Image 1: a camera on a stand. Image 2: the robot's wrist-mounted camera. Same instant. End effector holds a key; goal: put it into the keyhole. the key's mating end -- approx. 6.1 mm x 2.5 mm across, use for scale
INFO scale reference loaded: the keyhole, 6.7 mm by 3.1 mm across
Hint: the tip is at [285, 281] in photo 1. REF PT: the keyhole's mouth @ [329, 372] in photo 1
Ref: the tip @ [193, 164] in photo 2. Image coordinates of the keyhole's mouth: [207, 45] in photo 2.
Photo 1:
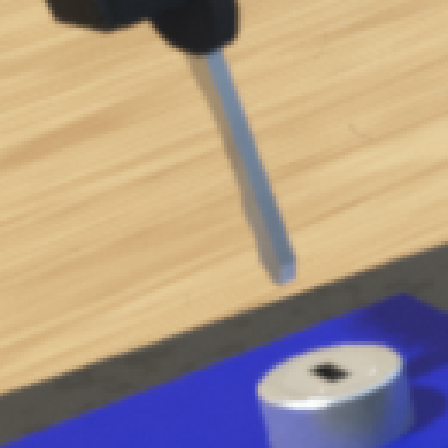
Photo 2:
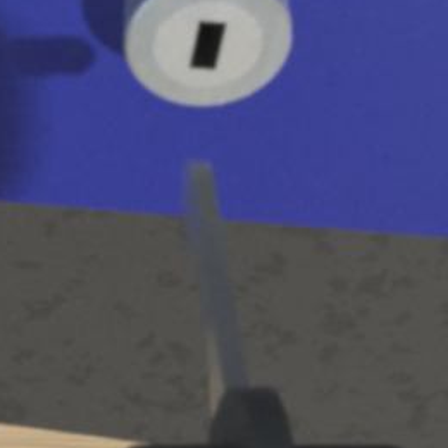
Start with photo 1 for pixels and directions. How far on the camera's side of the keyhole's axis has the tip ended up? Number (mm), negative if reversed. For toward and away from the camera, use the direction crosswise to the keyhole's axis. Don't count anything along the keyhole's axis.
-8.2
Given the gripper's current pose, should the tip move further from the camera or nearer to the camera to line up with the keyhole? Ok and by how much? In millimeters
nearer, 8.2 mm
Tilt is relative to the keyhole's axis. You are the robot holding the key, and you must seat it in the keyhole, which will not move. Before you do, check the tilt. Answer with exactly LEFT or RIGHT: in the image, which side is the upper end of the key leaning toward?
LEFT
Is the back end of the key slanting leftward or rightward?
It slants leftward.
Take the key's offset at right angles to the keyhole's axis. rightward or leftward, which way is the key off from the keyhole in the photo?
leftward
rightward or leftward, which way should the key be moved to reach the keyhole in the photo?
rightward
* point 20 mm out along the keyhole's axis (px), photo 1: [297, 230]
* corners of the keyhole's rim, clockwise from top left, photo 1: [307, 370], [328, 362], [352, 375], [331, 383]
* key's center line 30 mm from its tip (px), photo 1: [209, 68]
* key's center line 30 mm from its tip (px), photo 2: [228, 390]
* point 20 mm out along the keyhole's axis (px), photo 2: [216, 167]
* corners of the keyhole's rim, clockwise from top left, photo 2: [199, 20], [226, 22], [215, 69], [188, 67]
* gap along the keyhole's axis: 10.6 mm
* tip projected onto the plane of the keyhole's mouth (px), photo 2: [189, 103]
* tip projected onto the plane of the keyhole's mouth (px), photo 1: [302, 355]
